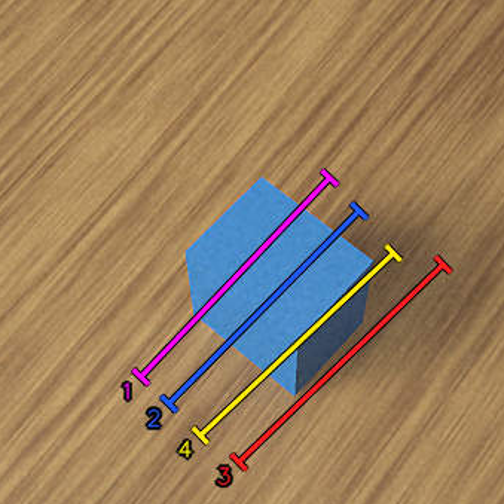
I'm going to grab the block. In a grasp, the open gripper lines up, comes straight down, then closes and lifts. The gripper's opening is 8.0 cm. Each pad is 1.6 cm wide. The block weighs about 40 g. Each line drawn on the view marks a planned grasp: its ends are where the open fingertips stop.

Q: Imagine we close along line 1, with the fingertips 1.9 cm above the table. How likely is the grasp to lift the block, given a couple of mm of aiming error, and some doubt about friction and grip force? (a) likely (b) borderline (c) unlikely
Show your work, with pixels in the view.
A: Open fingertips: (140, 376) and (329, 177)
Way in: clear.
The fingers overlap it by 2.0 cm from their tips.
Width at the pads: 3.0 cm
Once gripped, the pads press on it head-on.
Weight: about 40 g
Center of mass: (278, 289), 1.4 cm horizontally from the middle of where it's gripped
The pads can hold that.
Answer: a
